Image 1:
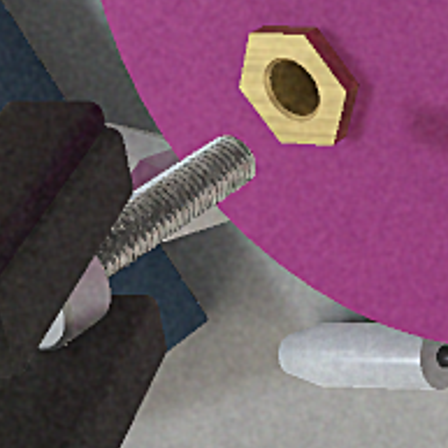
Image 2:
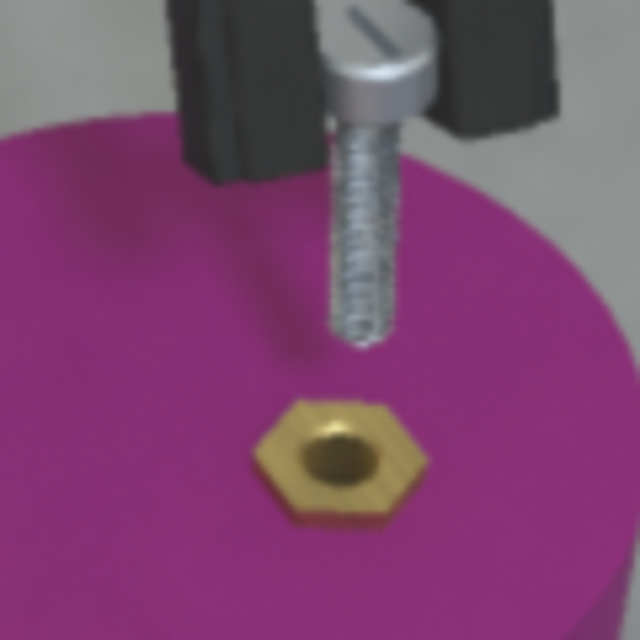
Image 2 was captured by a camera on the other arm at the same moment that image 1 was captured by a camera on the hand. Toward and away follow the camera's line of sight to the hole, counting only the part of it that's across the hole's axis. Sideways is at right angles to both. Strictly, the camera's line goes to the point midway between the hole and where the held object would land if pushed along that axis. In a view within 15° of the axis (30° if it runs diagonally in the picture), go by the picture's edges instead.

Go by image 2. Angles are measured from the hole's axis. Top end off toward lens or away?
away
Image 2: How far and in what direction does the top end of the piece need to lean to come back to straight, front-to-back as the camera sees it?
1.7° toward the camera
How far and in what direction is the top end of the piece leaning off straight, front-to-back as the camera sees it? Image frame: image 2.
1.7° away from the camera
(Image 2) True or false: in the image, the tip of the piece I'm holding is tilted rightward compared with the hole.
True
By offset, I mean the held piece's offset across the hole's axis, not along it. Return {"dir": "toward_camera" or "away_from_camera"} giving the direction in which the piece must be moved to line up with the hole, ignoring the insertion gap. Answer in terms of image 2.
{"dir": "toward_camera"}
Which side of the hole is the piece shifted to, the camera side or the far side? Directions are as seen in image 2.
The far side, 3 mm.
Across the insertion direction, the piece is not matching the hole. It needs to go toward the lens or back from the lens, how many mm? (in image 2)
Toward the lens, 3 mm.
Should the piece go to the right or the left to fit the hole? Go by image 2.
It should go to the left.
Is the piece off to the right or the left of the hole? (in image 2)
It's off to the right.
